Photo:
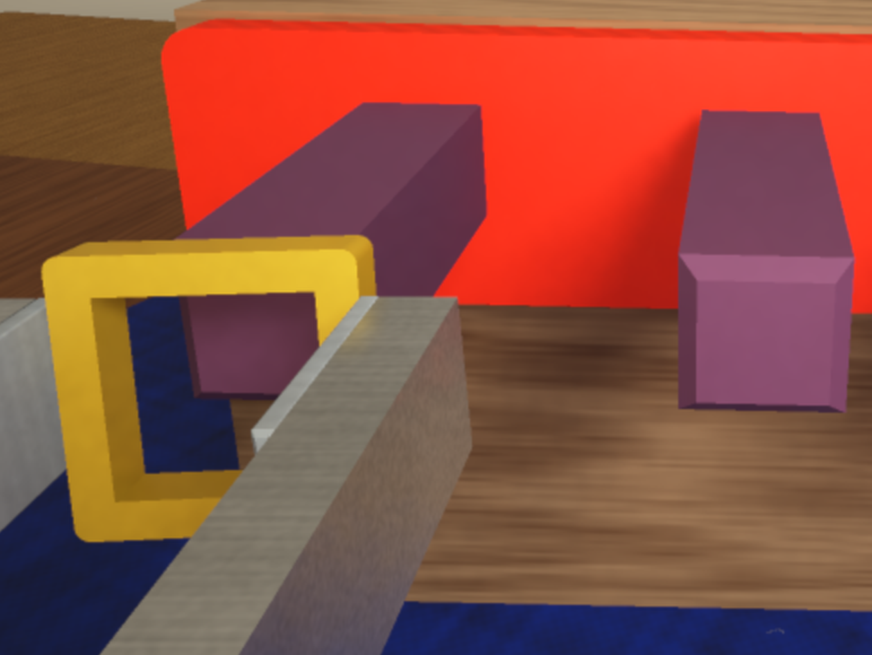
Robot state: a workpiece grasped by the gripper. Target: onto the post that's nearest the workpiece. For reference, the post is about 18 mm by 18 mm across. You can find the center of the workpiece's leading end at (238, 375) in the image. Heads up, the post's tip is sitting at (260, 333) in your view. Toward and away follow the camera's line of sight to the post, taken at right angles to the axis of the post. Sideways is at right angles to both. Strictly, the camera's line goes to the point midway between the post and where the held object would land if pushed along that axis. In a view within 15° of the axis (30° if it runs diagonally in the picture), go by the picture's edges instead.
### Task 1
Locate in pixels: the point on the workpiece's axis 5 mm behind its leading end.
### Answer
(217, 394)

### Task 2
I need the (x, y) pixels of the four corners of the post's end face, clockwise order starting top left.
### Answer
(182, 268), (322, 272), (335, 395), (201, 392)

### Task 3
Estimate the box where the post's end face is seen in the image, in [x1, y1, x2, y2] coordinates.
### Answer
[182, 268, 335, 395]

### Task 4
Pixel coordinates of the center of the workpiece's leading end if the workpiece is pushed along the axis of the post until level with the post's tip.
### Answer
(268, 342)

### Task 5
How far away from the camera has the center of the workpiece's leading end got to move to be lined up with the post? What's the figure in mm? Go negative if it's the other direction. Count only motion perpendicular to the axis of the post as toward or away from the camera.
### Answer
-0.3

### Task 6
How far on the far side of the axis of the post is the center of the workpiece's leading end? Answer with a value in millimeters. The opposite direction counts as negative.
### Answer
0.3

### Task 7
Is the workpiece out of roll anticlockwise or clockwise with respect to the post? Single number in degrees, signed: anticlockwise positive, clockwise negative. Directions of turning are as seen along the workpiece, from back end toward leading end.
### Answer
2

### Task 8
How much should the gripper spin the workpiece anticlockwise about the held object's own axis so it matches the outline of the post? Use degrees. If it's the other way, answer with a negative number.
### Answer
-2

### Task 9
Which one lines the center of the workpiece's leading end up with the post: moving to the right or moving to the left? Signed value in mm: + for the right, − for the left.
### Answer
-1.2

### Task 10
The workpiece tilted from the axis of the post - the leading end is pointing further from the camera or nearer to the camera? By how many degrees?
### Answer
9 deg further

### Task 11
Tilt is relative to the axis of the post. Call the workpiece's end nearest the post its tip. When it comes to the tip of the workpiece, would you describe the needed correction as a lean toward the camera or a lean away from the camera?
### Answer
Toward
